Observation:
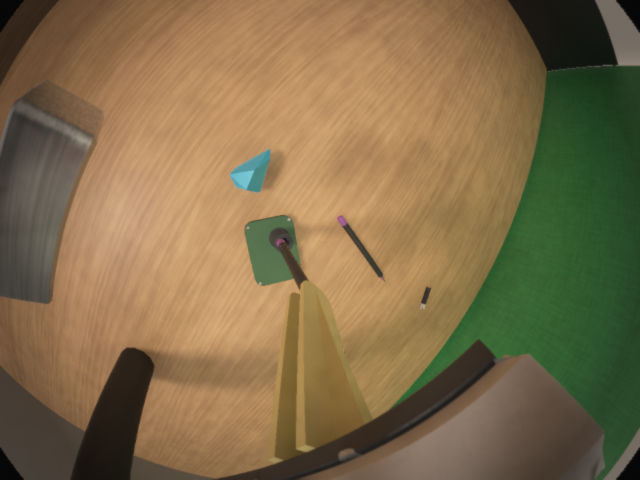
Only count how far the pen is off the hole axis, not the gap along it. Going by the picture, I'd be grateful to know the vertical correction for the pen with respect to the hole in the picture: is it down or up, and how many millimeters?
Down, 3.2 mm
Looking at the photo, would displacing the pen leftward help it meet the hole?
No
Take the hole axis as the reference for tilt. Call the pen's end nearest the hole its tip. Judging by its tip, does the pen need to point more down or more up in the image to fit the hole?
down
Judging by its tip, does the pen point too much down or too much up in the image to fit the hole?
up
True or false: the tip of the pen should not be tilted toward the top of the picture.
True
